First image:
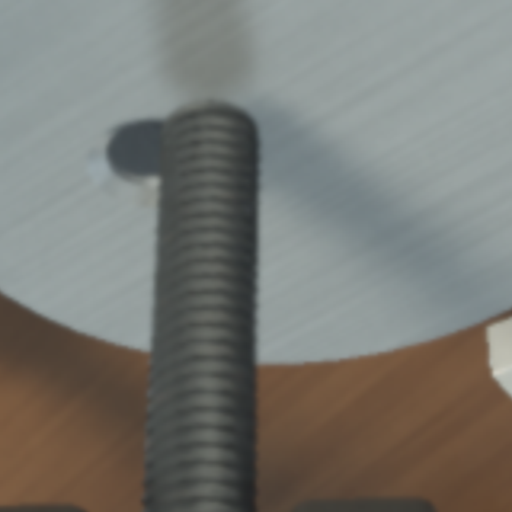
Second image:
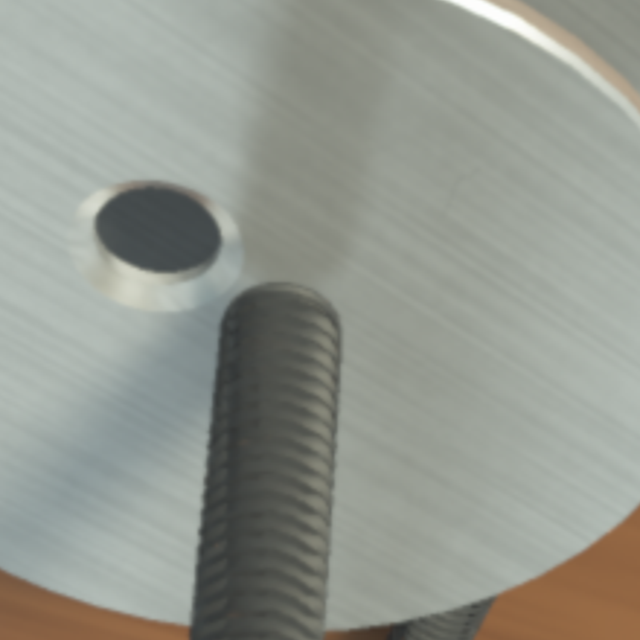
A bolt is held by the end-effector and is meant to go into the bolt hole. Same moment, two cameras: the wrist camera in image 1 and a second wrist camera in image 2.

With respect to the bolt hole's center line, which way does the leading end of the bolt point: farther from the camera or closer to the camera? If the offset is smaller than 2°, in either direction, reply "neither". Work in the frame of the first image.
neither

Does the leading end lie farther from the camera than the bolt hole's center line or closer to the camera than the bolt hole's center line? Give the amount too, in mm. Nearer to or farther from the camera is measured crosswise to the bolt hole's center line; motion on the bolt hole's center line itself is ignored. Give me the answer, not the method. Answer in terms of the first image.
7.5 mm closer

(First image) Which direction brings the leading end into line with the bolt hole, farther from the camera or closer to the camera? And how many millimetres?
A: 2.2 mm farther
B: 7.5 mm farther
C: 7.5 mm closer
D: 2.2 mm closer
B

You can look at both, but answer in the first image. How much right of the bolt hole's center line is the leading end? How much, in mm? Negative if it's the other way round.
+4.4

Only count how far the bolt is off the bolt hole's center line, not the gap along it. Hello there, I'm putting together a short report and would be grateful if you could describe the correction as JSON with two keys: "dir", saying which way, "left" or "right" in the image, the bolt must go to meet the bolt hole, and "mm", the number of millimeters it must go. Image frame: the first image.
{"dir": "left", "mm": 4.4}

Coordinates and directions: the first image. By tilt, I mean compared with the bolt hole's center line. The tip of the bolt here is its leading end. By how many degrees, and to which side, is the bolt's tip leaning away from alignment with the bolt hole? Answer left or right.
3 degrees, right

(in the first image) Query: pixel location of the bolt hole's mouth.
(155, 163)

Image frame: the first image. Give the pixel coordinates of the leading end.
(210, 131)

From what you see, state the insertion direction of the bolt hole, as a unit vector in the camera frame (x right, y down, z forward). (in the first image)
[0.00, -0.77, 0.64]

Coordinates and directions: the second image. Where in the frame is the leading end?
(281, 325)

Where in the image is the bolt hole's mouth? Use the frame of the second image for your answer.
(155, 248)

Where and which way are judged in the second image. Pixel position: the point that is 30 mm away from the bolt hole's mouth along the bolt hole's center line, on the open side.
(104, 628)

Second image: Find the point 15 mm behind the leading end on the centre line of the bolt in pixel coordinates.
(267, 499)

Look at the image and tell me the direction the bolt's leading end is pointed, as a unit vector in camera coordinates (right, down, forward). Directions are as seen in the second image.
[0.06, -0.82, 0.57]

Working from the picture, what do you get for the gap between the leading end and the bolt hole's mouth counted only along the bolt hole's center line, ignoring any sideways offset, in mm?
3.4

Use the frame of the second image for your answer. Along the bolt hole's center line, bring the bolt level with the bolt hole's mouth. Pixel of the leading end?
(285, 286)

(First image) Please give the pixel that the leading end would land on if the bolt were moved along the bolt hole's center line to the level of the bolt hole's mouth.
(209, 99)
